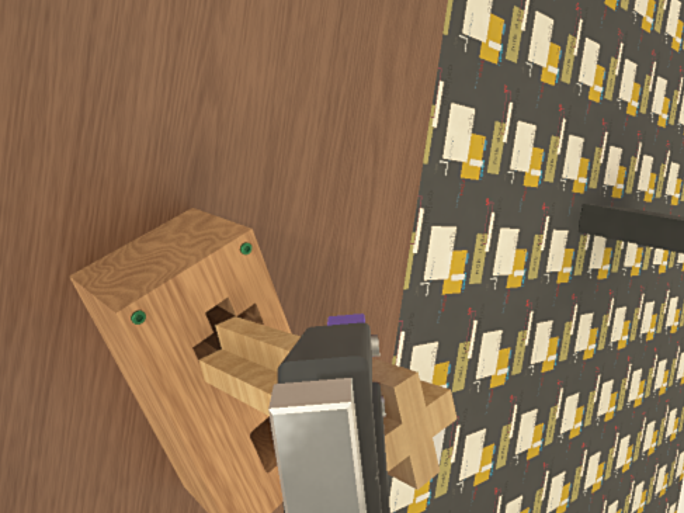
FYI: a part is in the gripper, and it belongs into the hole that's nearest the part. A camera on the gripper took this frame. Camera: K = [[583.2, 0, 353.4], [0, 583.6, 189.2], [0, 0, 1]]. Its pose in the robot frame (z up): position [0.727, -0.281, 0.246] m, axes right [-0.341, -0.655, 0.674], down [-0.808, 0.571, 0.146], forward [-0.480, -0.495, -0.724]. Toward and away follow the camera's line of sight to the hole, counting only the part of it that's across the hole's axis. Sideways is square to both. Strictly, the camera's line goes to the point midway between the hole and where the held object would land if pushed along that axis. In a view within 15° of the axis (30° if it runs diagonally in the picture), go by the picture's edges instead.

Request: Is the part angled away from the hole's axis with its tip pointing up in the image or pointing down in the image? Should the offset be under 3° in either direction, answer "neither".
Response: down
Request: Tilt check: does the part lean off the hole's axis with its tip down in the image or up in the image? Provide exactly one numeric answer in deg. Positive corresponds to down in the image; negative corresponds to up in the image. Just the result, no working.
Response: 5
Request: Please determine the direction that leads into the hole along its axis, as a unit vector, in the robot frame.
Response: [0.00, 0.00, -1.00]
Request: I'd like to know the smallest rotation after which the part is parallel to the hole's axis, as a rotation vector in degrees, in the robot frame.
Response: [-2, -11, 0]
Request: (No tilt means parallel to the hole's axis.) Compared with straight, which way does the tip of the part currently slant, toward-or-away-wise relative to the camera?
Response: Away from the camera
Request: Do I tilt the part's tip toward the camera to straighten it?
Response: Yes.
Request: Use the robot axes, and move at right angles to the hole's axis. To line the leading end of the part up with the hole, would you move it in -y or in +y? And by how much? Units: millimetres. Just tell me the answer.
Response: 4.0 mm -y
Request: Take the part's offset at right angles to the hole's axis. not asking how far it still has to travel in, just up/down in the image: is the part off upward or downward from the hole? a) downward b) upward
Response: a
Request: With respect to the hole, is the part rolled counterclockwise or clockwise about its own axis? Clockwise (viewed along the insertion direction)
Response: clockwise
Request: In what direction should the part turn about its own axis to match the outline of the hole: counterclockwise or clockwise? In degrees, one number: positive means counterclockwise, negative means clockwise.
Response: 12
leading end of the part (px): (234, 354)
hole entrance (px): (229, 335)
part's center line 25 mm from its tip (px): (268, 368)
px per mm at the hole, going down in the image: 2.8
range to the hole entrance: 23.3 cm
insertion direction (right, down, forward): [-0.67, -0.15, 0.72]
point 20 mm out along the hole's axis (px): (259, 353)
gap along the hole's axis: 6.4 mm
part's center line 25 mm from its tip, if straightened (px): (273, 380)
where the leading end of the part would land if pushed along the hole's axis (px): (225, 348)
